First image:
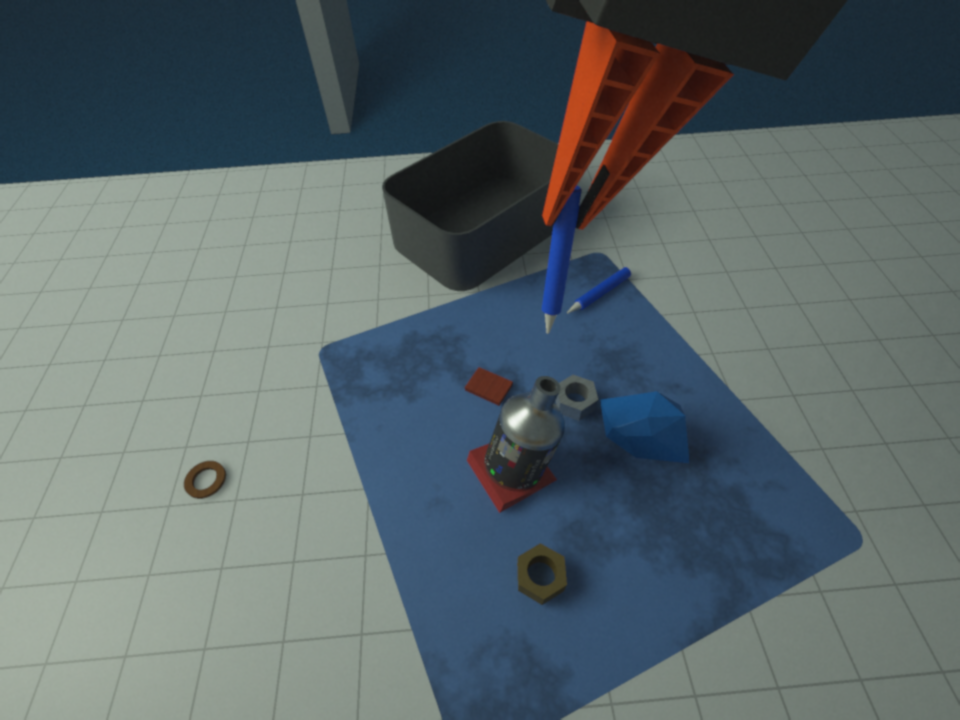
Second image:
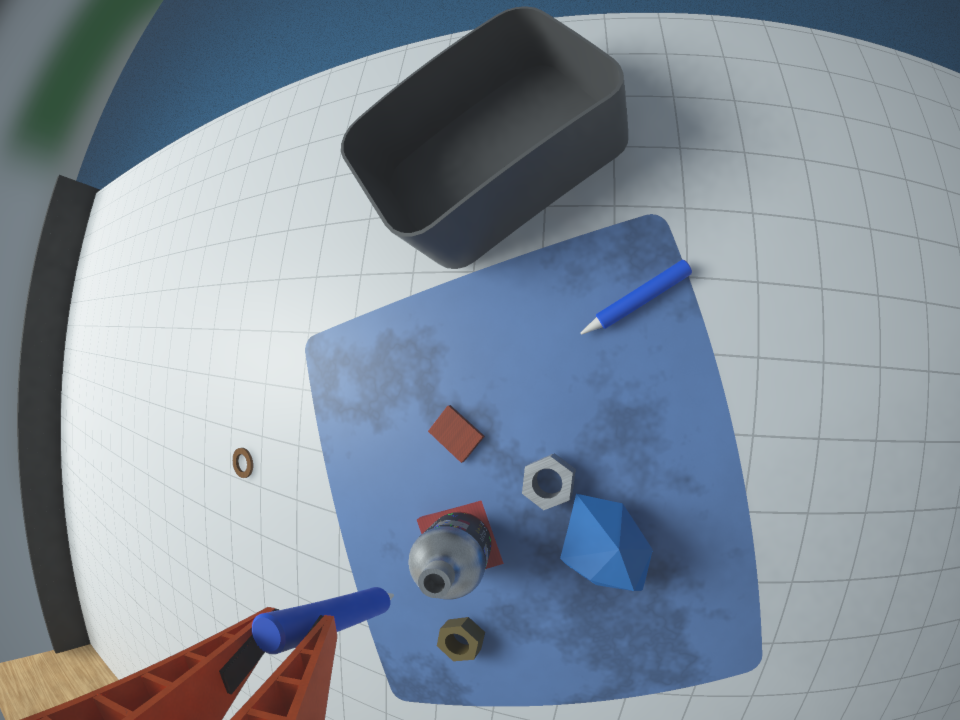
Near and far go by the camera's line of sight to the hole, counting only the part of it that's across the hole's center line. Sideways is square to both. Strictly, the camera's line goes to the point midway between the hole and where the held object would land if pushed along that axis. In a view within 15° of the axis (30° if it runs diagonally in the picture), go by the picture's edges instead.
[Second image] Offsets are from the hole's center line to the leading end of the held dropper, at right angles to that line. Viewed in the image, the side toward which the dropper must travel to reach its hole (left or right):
Right
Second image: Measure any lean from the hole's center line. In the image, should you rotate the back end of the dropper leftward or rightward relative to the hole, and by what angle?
Rightward, 6°
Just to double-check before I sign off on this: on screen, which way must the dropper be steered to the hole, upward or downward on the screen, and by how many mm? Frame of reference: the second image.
Downward, 7 mm
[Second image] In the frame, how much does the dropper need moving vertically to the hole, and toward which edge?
7 mm, toward the bottom edge
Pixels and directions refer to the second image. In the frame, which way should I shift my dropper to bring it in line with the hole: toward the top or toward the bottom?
bottom
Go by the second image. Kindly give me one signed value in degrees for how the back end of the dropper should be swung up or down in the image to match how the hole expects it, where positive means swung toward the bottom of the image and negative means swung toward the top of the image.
+11°
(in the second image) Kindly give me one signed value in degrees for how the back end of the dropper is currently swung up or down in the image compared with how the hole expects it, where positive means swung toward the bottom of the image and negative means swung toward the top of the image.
-11°
